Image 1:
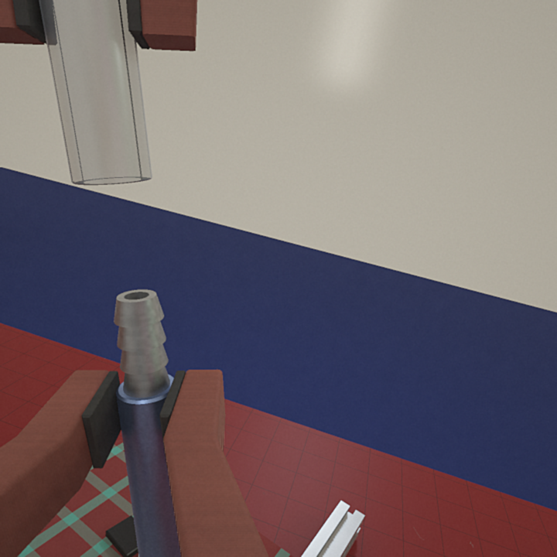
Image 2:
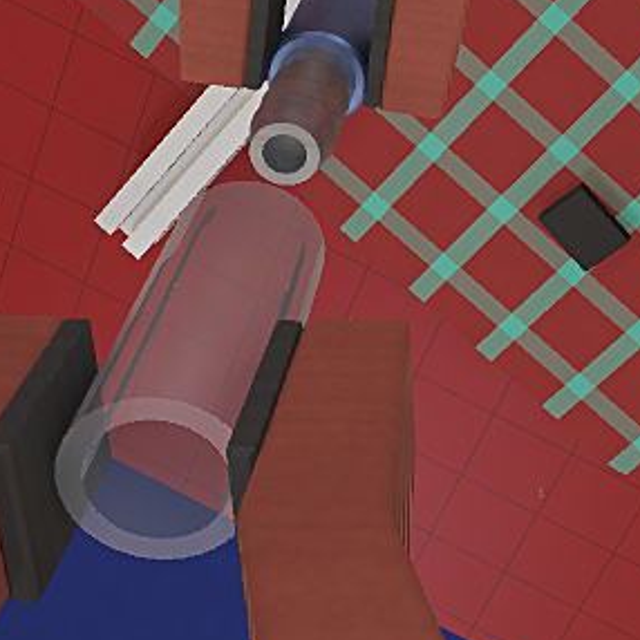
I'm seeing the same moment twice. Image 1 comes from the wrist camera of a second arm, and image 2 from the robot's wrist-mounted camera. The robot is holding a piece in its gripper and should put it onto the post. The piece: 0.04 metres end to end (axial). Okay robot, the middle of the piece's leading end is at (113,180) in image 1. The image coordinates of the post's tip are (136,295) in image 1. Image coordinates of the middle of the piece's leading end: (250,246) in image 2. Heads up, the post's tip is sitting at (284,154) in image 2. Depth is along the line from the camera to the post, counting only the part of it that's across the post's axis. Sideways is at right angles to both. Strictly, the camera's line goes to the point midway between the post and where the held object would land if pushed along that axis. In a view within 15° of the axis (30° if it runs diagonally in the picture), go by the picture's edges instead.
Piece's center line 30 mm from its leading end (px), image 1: (90,26)
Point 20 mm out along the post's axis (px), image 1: (127,214)
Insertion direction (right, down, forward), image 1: [0.01, 0.95, 0.31]
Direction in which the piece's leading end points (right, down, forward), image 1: [0.03, 0.94, 0.33]
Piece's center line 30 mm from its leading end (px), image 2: (185,409)
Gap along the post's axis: 28.0 mm
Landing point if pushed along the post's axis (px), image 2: (296,137)
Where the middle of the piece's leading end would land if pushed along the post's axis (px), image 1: (127,299)
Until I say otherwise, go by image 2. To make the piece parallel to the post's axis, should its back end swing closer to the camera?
No
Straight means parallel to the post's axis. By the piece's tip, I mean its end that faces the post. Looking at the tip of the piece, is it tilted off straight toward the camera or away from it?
Away
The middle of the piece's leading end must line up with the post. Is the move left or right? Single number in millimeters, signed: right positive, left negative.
-0.6
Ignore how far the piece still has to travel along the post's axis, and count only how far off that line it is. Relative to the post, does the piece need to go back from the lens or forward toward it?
Back from the lens, 3.0 mm.
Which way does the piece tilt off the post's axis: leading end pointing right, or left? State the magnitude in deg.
Left, 1 degree
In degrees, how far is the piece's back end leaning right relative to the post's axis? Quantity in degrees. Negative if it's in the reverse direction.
1
